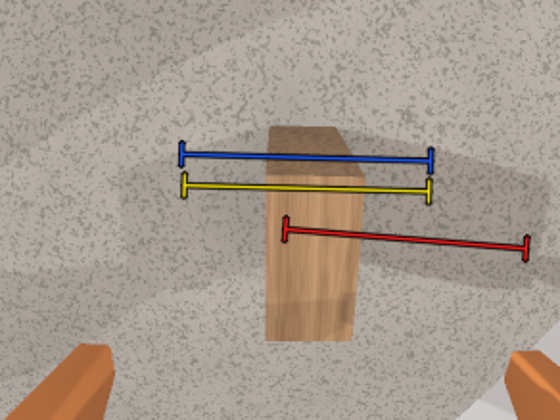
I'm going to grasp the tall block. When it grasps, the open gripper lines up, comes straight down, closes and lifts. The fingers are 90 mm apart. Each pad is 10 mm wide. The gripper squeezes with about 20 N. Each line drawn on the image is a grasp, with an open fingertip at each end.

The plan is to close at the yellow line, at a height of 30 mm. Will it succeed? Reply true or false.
true
